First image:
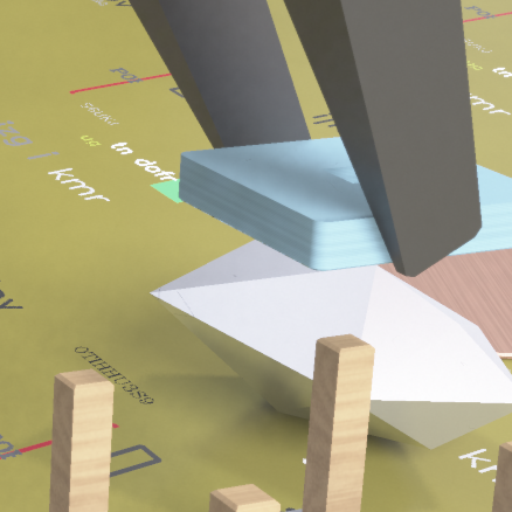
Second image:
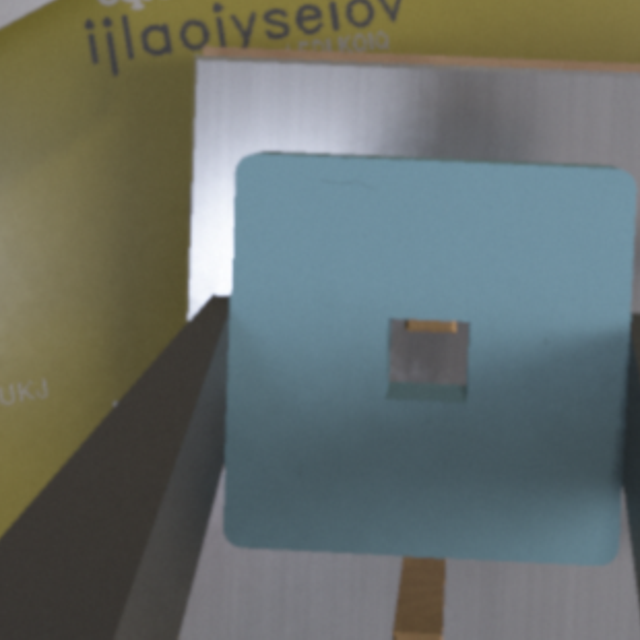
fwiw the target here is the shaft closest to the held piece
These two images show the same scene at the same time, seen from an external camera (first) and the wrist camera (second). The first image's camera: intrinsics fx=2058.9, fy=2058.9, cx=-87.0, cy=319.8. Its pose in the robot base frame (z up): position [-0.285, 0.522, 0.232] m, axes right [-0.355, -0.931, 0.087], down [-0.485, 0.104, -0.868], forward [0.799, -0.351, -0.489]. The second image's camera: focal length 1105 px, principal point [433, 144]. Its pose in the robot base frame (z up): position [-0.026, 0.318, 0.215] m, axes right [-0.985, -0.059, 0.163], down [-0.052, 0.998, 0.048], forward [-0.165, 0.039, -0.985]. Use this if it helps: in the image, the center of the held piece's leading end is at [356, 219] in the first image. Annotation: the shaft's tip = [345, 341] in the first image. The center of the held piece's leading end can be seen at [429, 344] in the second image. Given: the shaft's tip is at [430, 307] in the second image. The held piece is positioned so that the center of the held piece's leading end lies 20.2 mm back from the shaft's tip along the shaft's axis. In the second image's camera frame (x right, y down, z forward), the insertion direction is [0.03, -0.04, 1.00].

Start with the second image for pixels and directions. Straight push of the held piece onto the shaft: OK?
Yes. It's lined up and straight, so push it straight on.
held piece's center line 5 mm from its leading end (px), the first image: [359, 188]
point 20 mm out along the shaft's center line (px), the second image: [425, 341]
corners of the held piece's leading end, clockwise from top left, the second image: [248, 149], [626, 165], [608, 538], [236, 520]
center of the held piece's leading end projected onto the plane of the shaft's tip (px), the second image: [434, 310]
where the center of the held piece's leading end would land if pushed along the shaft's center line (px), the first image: [345, 342]
